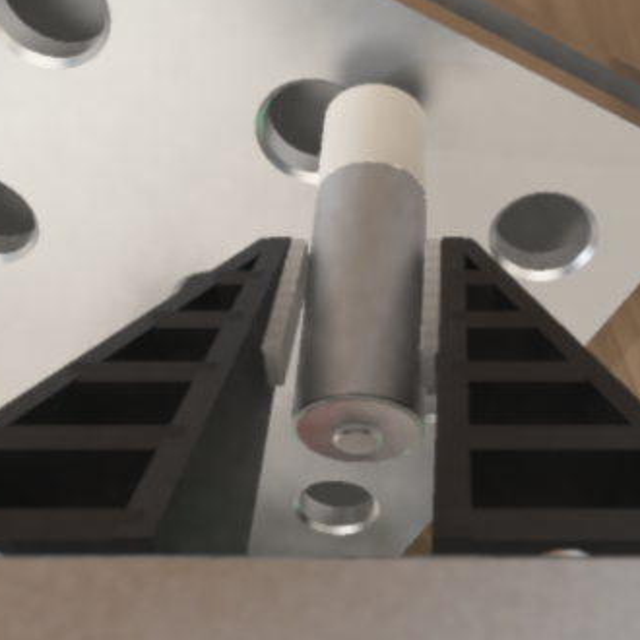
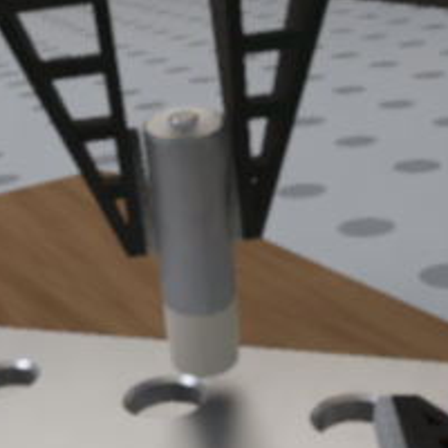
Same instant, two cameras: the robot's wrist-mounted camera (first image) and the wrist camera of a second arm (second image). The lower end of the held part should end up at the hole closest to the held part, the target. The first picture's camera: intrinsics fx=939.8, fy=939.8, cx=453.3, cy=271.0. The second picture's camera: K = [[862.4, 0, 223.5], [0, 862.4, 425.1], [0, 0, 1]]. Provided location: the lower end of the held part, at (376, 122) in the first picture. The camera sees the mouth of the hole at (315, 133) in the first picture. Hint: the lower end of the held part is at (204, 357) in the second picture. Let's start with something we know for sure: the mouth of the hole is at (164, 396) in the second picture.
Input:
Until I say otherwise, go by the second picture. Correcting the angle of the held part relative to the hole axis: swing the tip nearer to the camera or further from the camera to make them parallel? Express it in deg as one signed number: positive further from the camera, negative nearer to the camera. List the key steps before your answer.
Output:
If it were straight, the held part would be seen about 63° from end-on
It's seen about 52° from end-on
Its back end leans 63 - 52 = 11° nearer to the camera, so its tip points further from the camera
So: -11
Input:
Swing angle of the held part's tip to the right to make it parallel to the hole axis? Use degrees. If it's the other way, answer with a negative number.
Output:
1
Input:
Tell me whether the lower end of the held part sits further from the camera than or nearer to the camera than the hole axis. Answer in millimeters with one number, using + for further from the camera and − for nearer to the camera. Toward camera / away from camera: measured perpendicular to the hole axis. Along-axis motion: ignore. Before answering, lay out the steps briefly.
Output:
The second picture: tip at (204, 357), hole at (164, 396)
The first picture: tip at (376, 122), hole at (315, 133)
Let g be the gap along the axis, d the offset away from the second picture's camera, and s the offset to the right in the second picture
s ≈ 9.3 mm
In the second picture it looks 6.7 mm out along the axis: 0.87 g + 0.49 d - 0.01 s = 6.7
In the first picture it looks -3.3 mm out along the axis: 0.52 g - 0.83 d - 0.19 s = -3.3
Solving: g = 5.0 mm, d = 5.0 mm
So: 5.0
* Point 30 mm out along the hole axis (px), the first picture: (288, 257)
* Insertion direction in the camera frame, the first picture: [0.00, -0.63, 0.78]
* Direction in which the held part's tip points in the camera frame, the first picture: [-0.01, -0.76, 0.65]
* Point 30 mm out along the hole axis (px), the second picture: (143, 257)
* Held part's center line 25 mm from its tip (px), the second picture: (195, 252)
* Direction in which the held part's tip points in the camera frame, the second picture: [0.06, 0.74, 0.67]
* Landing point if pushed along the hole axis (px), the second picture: (207, 378)
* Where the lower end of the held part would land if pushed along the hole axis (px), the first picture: (378, 105)
